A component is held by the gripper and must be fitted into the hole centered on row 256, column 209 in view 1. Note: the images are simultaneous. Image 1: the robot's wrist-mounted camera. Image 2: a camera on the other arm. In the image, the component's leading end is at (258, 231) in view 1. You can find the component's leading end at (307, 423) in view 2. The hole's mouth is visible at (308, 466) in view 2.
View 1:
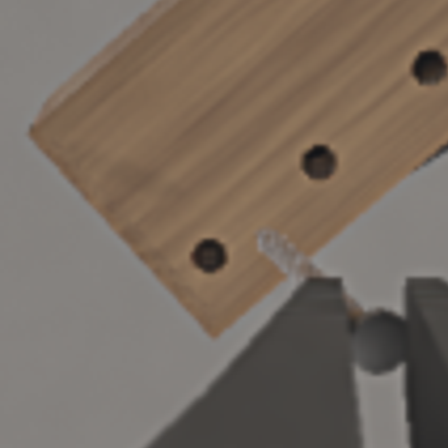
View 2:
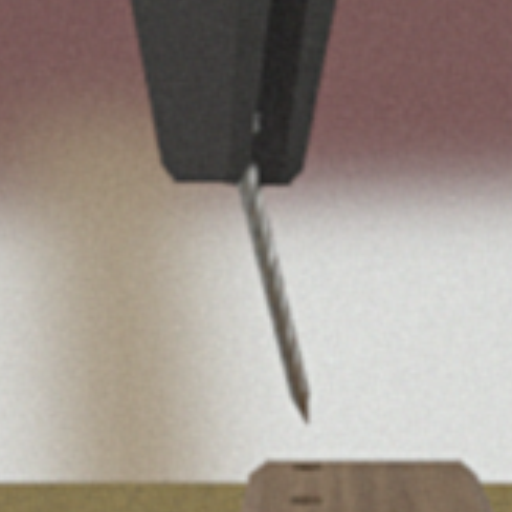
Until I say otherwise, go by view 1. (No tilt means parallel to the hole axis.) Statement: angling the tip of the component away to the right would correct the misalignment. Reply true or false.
true
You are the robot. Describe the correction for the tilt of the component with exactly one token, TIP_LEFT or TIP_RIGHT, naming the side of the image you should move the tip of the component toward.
TIP_RIGHT
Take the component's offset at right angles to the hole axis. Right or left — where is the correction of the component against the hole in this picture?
Left
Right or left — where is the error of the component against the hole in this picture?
Right
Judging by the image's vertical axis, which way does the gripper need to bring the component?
Down
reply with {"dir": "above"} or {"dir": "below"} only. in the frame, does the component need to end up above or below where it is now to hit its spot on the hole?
{"dir": "below"}
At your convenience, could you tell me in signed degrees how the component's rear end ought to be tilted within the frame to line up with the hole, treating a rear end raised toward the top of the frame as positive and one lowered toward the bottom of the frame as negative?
+3.2°
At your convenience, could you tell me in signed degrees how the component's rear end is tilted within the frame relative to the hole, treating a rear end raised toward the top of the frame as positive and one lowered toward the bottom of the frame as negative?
-3.2°
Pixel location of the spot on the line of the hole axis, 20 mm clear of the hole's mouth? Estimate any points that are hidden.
(209, 316)
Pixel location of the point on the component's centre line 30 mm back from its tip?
(379, 342)
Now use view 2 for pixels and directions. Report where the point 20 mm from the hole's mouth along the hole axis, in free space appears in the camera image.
(307, 278)
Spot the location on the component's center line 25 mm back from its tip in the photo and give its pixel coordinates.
(247, 180)
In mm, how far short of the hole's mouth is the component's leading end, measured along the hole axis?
6.0 mm
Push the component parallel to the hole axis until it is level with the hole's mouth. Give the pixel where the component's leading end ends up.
(307, 480)
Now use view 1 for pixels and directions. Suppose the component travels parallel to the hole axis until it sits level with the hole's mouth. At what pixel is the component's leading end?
(256, 216)
